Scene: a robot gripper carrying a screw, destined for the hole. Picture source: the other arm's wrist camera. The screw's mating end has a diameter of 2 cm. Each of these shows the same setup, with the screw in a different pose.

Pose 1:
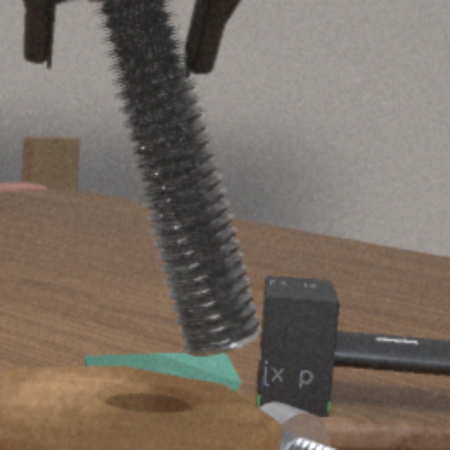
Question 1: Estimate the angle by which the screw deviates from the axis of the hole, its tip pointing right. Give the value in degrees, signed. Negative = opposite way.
18.8
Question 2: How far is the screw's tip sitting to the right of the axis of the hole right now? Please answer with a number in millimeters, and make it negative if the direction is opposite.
16.7

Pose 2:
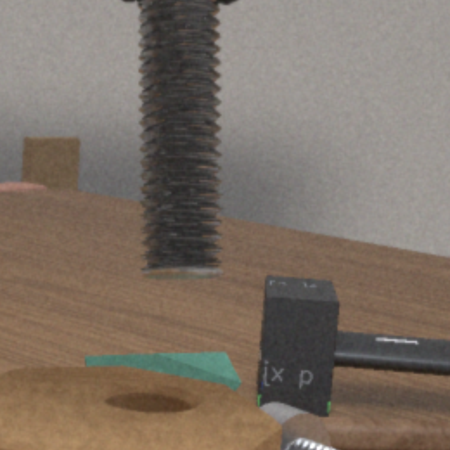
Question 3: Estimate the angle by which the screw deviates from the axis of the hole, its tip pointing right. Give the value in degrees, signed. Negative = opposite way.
4.6
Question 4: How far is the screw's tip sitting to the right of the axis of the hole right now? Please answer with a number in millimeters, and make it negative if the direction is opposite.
5.7

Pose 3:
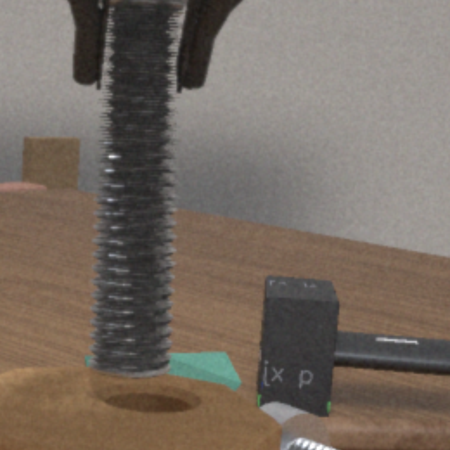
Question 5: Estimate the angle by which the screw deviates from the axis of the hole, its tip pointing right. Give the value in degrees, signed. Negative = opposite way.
1.7
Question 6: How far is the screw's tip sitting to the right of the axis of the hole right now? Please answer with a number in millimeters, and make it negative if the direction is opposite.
-5.0

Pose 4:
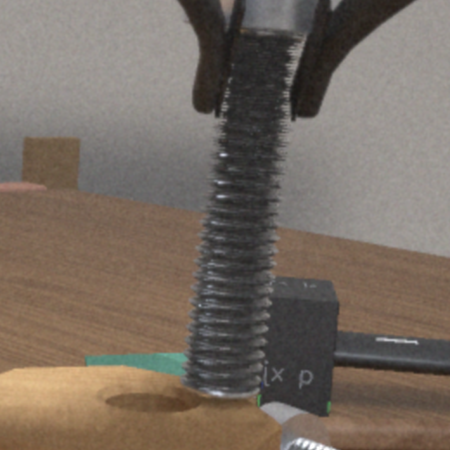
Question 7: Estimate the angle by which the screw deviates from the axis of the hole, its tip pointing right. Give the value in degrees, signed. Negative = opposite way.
-2.6
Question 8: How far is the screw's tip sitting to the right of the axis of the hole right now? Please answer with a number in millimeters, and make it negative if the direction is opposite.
16.7

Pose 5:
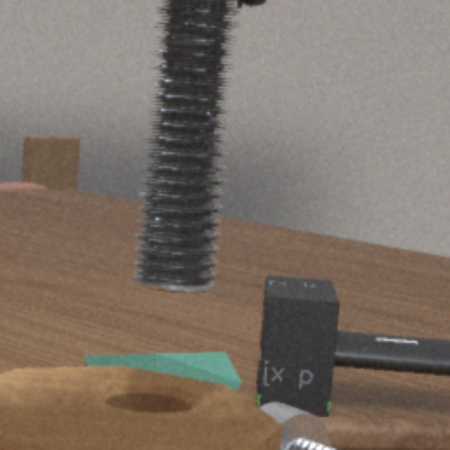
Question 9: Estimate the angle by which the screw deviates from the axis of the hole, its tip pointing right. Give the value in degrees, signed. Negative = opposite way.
-1.0
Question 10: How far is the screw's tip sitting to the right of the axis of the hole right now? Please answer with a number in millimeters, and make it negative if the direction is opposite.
3.9

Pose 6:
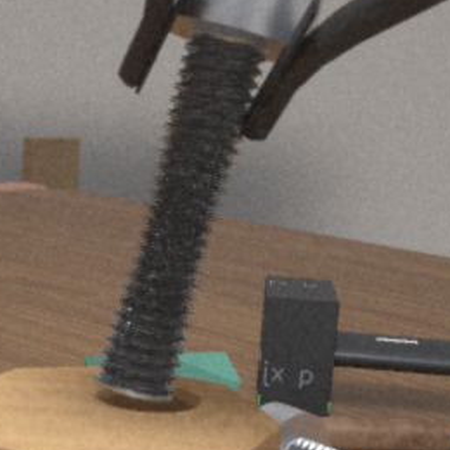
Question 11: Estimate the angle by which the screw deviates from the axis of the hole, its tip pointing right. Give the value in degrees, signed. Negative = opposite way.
-11.4
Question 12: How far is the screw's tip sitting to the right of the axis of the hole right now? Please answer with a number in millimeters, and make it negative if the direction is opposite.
-4.1

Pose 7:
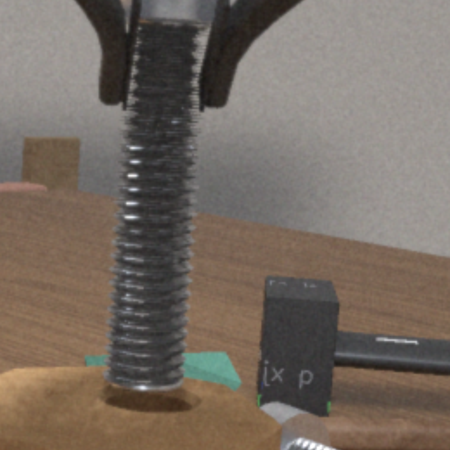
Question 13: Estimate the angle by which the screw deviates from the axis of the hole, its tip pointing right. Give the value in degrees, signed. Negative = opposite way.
0.0
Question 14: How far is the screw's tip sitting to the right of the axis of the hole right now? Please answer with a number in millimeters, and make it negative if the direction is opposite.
-1.6

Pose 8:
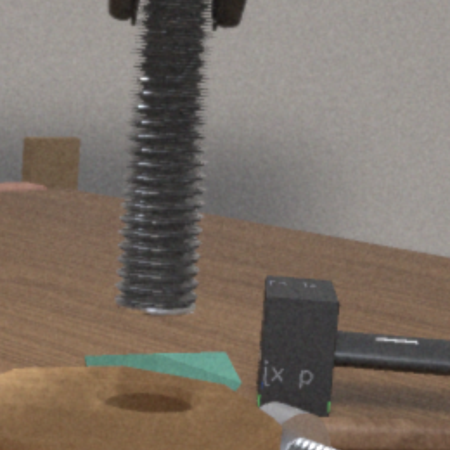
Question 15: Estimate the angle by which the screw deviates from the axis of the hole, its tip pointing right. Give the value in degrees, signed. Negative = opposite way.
0.0
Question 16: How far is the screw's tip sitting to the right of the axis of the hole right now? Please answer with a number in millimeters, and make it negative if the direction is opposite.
0.0
